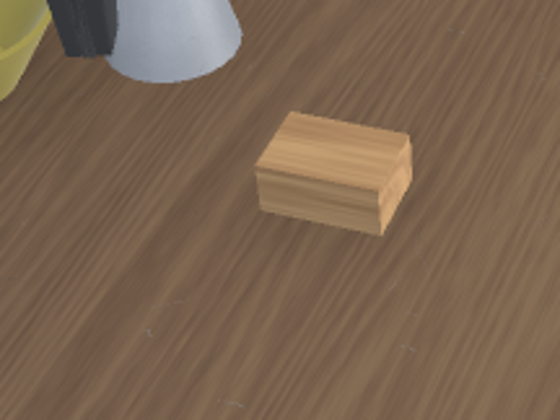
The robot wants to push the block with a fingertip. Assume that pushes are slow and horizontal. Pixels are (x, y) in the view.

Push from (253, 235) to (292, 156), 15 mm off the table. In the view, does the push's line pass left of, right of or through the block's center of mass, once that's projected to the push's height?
Left of it

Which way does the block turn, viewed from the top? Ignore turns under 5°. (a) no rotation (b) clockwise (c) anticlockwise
b
